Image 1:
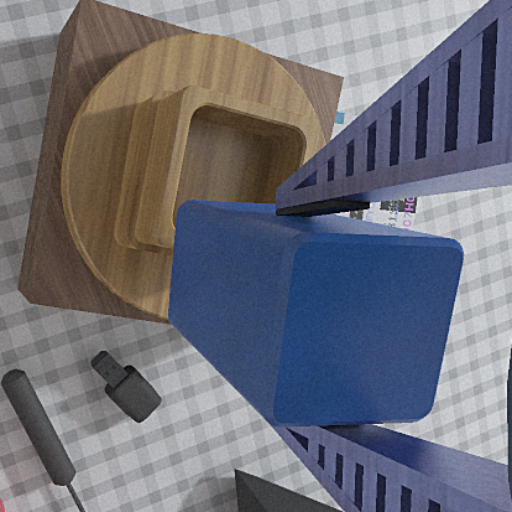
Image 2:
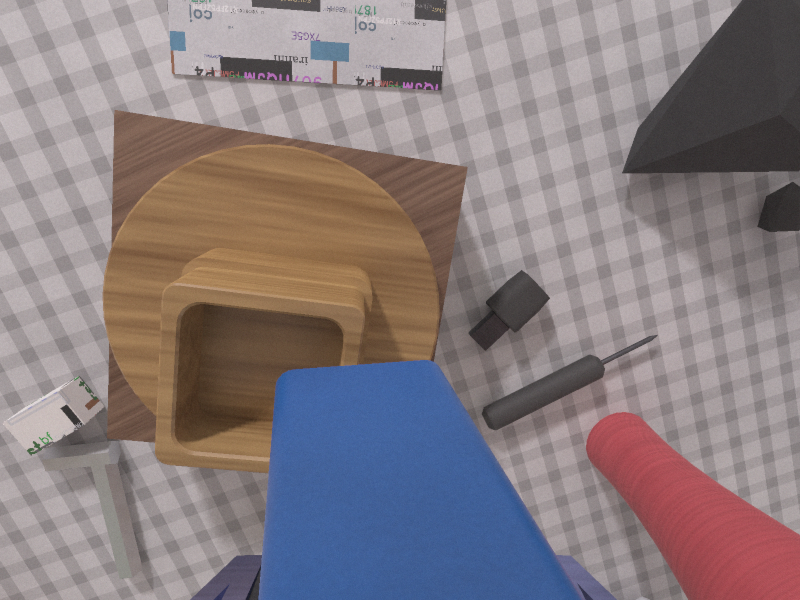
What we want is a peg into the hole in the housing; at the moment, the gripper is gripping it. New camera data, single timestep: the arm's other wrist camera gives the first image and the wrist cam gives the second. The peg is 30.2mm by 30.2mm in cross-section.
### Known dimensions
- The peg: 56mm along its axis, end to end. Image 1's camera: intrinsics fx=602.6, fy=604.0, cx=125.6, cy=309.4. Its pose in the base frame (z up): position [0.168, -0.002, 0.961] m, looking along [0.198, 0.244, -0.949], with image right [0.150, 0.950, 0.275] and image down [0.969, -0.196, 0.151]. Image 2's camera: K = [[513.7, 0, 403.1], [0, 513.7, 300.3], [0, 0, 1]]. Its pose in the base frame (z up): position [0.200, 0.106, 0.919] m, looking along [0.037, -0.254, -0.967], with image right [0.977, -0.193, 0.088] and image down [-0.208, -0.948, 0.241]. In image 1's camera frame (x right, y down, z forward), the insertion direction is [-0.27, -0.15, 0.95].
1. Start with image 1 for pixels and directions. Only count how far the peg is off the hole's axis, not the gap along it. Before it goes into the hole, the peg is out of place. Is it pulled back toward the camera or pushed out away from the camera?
Pulled back
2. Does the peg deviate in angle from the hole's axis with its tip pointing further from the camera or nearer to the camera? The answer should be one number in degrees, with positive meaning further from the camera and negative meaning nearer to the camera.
4
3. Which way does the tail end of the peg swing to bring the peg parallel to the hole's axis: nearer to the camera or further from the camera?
further
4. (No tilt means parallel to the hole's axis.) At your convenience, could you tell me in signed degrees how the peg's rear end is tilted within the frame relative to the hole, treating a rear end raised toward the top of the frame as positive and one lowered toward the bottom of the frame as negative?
-6°
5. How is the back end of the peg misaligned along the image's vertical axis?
Tilted down
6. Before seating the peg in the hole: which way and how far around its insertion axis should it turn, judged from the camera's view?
clockwise 9°
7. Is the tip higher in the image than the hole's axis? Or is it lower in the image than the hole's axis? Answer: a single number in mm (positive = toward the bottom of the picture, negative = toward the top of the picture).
21
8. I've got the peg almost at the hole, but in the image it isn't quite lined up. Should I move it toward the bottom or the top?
top
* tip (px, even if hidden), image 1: (231, 266)
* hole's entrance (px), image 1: (240, 180)
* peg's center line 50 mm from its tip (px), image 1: (347, 325)
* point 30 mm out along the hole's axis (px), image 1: (307, 173)
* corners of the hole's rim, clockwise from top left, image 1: (195, 101), (307, 131), (282, 254), (170, 232)
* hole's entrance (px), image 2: (258, 387)
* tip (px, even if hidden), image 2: (361, 434)
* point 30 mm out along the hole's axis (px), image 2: (220, 470)
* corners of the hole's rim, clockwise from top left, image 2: (180, 302), (346, 322), (327, 464), (172, 450)
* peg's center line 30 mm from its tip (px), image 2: (387, 555)
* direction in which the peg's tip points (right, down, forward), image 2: [-0.20, -0.30, 0.93]
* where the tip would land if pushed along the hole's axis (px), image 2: (360, 410)
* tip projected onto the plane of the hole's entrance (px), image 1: (213, 262)
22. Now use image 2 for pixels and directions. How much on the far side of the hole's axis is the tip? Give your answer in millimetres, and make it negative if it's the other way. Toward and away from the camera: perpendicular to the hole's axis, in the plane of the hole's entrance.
1
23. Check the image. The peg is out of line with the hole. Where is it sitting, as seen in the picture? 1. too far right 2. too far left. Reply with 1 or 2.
1
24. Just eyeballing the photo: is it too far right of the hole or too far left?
It's too far right.
